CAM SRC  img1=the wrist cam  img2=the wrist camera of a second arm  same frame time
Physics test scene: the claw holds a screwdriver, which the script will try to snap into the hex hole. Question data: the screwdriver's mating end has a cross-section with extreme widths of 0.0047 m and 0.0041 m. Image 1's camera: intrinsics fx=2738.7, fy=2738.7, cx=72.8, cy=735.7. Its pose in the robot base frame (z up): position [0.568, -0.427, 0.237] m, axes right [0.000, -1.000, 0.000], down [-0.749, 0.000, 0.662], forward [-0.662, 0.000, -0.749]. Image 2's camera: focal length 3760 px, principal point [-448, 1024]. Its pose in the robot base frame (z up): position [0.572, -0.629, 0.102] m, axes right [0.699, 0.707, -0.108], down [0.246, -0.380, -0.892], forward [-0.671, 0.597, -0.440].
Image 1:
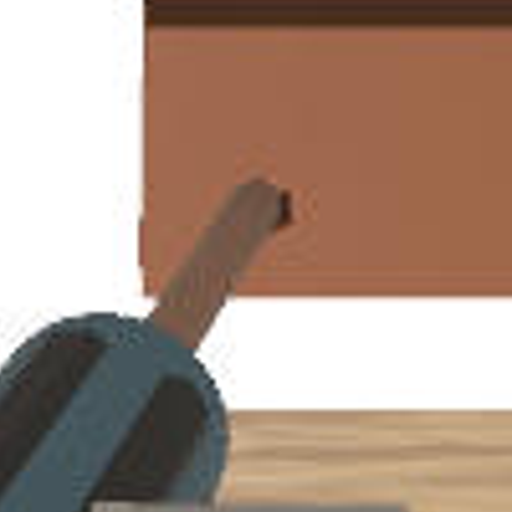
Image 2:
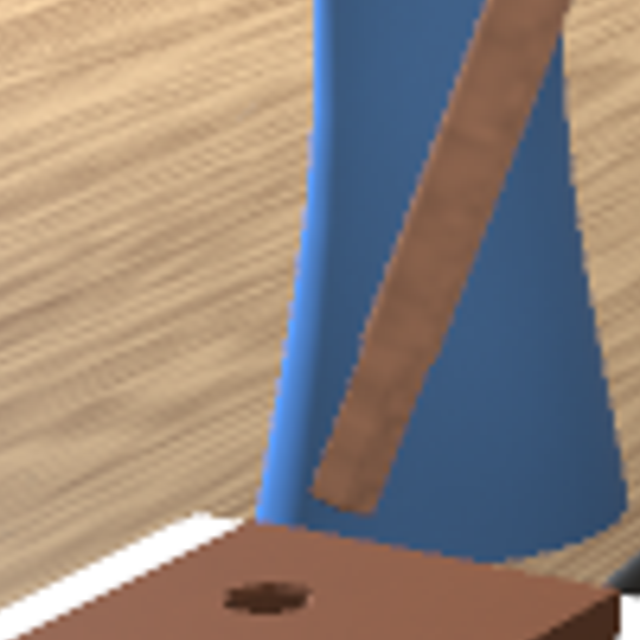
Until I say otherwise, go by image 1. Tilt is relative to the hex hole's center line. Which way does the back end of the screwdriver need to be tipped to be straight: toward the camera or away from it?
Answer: The back end needs to be tipped away from the camera.
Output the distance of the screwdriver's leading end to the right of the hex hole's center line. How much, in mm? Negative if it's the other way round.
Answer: -0.8
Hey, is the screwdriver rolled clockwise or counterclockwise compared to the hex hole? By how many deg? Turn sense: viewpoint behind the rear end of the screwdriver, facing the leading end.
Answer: 0 degrees
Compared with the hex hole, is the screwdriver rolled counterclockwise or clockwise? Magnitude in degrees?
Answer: 0 degrees
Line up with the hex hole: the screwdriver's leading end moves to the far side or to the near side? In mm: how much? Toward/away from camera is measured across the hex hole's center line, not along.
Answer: 4.7 mm to the far side
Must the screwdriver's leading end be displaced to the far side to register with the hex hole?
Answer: Yes
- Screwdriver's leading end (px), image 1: [258, 201]
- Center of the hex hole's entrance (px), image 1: [268, 207]
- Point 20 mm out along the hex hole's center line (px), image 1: [280, 327]
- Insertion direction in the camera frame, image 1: [0.00, -0.66, 0.75]
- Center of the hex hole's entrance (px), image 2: [269, 598]
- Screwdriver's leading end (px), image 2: [341, 501]
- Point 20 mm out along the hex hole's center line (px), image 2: [261, 288]
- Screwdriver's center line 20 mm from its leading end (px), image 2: [457, 192]
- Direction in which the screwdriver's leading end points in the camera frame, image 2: [-0.24, 0.85, 0.47]
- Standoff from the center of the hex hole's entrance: 6.7 mm
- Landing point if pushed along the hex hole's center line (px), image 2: [343, 603]
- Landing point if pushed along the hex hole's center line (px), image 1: [254, 163]
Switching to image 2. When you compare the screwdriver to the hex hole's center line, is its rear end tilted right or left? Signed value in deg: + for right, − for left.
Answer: 20
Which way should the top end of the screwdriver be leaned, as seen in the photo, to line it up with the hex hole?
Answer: Left
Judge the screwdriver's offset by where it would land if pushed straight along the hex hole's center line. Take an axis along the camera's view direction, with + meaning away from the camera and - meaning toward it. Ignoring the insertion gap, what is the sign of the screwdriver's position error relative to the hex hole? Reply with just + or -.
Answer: -
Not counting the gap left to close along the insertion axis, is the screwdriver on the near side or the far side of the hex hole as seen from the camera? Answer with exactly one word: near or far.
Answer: near
